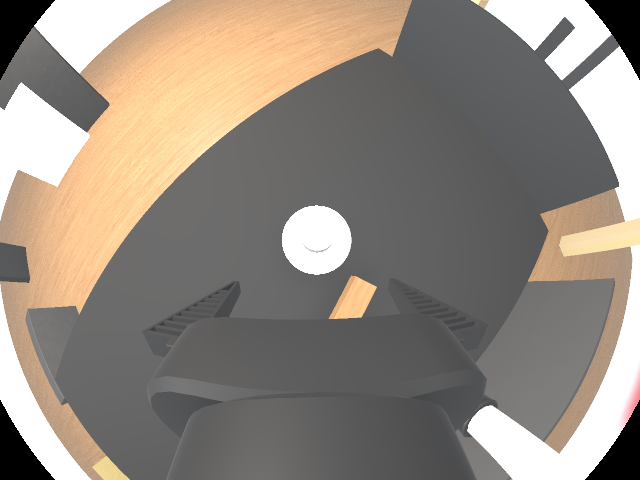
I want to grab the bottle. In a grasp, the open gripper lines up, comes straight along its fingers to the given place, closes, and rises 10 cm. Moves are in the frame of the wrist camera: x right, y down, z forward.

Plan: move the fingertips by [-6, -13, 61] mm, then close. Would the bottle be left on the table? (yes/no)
yes
